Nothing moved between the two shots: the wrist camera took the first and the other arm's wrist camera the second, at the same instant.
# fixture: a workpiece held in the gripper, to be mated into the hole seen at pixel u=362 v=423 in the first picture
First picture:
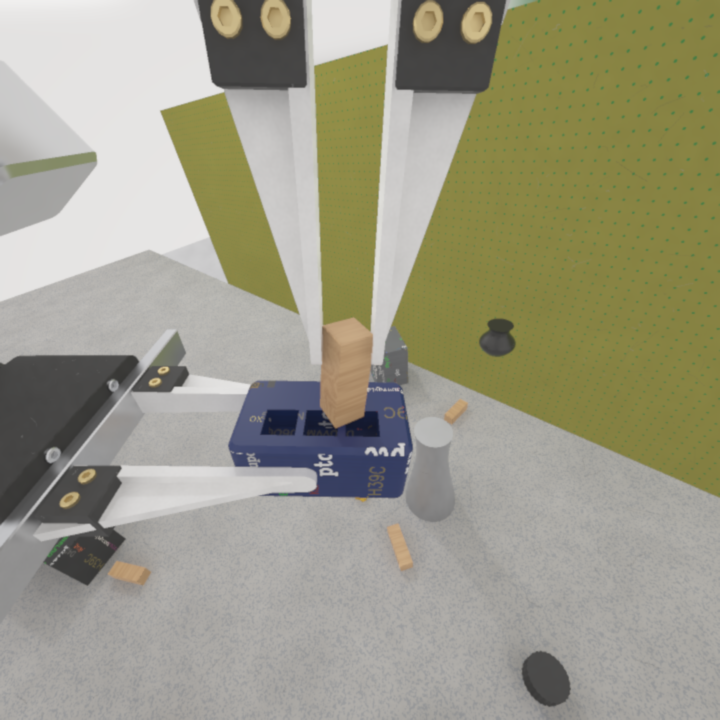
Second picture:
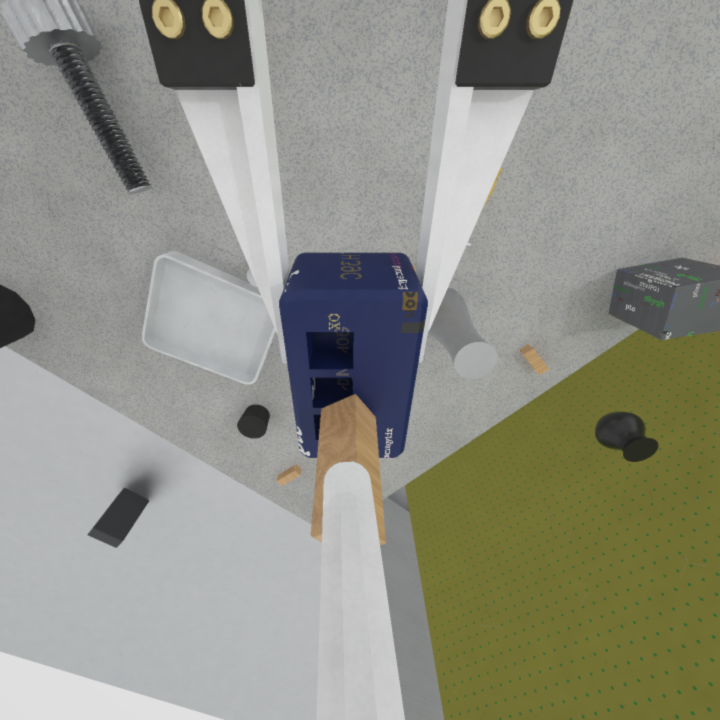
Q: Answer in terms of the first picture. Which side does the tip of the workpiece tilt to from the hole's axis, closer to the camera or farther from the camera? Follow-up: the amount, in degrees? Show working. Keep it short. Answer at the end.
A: Tip at (341, 411)
30 mm back along its center line: (347, 343)
If it were straight, that would be at (341, 343)
The difference has a component of 0.1 px closer to the camera
At about 1.9 px/mm, that's 0.1 / 1.9 = 0.1 mm
Its tail end leans asin(0.1 / 30) = 0° that way
=> 0°
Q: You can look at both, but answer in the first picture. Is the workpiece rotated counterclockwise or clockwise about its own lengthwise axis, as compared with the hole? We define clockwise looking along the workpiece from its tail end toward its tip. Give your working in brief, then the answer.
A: Across its tip, its midline runs from (327, 417) to (354, 406)
Matched to the hole, that would run from (325, 411) to (357, 412)
So it's rolled about 32° counterclockwise
=> Counterclockwise
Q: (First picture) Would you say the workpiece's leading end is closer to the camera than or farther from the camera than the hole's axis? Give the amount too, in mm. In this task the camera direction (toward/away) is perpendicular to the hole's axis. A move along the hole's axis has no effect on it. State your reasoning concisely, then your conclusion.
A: The first picture: tip at (341, 411), hole at (362, 423)
The second picture: tip at (348, 412), hole at (333, 427)
Let g be the gap along the axis, d the offset away from the first picture's camera, and s the offset to the right in the first picture
s ≈ -7.5 mm
In the first picture it looks 3.5 mm out along the axis: 0.66 g + 0.75 d + 0.04 s = 3.5
In the second picture it looks 4.2 mm across the axis (right is positive): 1.0 d + 0.04 s = 4.2
Solving: g = 0.6 mm, d = 4.5 mm
=> 4.5 mm farther
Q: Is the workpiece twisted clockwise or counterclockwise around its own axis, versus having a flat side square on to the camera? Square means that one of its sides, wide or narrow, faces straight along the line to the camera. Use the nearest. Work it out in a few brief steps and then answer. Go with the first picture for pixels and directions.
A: Across its tip, its midline runs from (327, 417) to (354, 406)
Square to the camera, that would run from (325, 410) to (357, 413)
So it's rolled about 34° counterclockwise
=> Counterclockwise
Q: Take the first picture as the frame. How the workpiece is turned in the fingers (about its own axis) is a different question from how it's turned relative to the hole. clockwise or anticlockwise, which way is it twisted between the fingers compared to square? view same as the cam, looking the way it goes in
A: anticlockwise
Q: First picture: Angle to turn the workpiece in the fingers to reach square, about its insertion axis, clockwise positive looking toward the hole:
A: +31°
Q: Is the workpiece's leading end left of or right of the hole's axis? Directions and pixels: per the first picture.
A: Left
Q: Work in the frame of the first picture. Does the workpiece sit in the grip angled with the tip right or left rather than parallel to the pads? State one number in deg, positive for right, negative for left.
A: -3
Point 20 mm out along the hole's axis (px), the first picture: (365, 380)
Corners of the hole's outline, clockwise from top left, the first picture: (345, 410), (378, 411), (380, 437), (345, 436)
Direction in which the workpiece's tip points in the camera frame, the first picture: [-0.07, 0.79, 0.61]
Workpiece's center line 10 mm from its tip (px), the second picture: (348, 440)
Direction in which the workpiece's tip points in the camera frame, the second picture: [0.00, -0.64, 0.77]
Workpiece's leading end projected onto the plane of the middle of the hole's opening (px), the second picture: (348, 410)
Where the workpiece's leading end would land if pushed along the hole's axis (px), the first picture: (341, 412)
